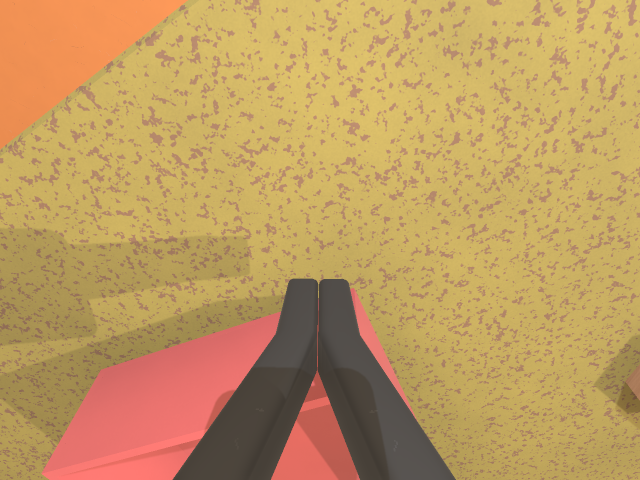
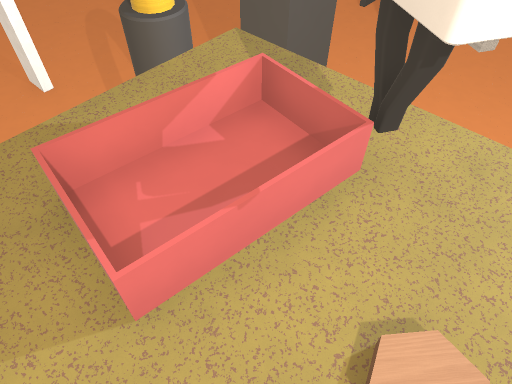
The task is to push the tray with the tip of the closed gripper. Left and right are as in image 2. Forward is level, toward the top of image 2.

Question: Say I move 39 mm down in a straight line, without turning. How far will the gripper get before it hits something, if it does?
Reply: About 35 mm
